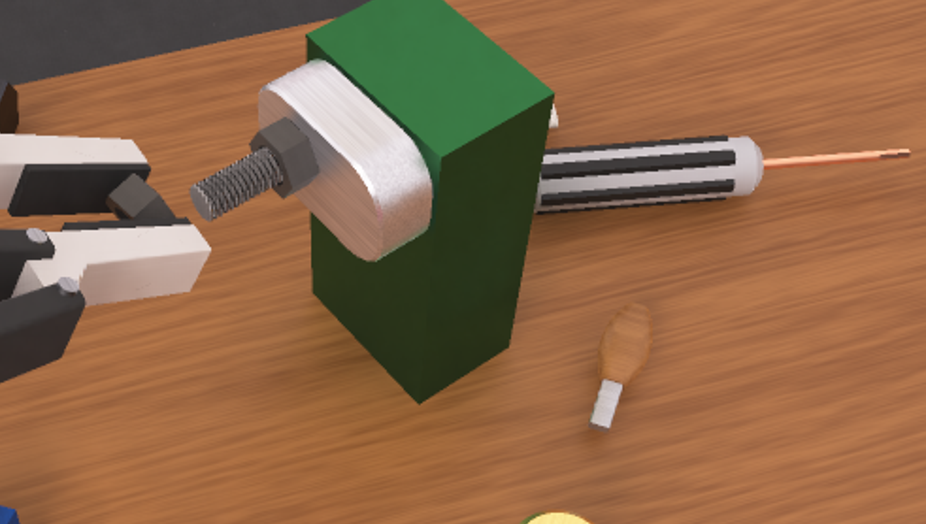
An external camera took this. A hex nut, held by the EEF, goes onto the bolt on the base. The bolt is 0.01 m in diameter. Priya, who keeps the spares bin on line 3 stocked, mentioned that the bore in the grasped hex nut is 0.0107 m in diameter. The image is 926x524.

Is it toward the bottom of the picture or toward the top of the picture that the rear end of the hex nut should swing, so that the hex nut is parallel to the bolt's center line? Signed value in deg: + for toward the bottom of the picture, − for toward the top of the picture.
-13
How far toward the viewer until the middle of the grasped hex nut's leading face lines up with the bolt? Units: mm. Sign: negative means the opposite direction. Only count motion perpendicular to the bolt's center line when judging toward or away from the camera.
5.2
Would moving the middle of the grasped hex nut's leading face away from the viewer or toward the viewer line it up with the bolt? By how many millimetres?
Toward, 5.2 mm
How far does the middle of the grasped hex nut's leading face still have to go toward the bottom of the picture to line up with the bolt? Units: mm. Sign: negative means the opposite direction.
5.7
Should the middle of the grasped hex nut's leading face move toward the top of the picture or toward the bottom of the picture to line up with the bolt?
Down
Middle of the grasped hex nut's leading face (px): (155, 201)
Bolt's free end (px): (200, 204)
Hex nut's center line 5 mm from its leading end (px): (140, 214)
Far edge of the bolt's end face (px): (194, 207)
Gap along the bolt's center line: 7.9 mm
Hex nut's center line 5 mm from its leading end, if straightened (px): (137, 210)
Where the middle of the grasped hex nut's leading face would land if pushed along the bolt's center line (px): (182, 186)
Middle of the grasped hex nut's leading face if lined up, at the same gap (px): (172, 219)
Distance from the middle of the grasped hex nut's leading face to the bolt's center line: 7.7 mm
